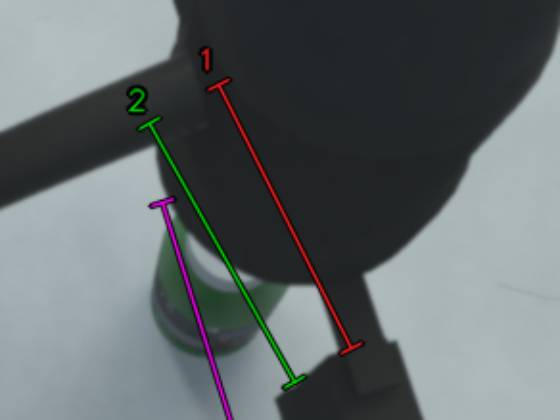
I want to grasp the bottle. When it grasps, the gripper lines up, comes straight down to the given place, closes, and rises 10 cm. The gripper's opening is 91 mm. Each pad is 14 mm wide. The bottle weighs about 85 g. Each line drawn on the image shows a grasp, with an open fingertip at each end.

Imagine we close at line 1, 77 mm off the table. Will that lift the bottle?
No
